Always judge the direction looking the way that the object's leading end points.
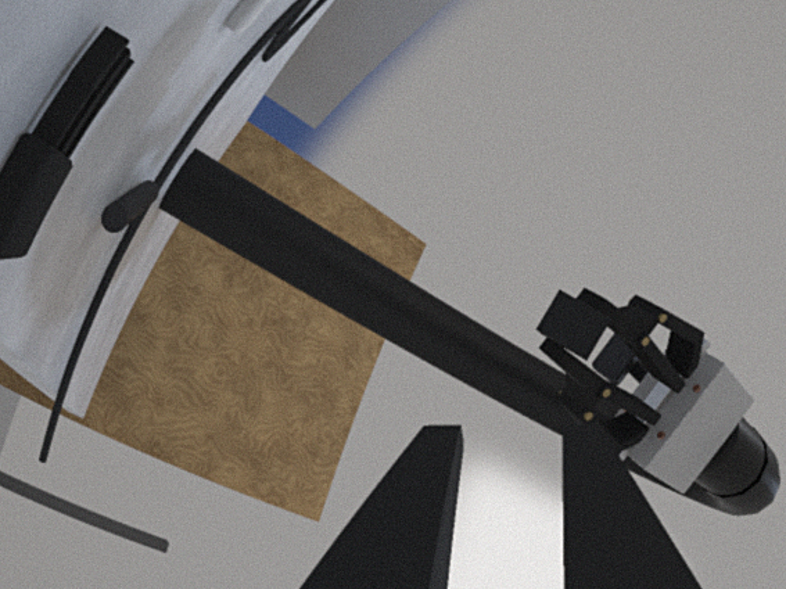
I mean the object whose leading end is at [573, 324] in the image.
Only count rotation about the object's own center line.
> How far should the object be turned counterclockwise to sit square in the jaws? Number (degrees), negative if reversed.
6
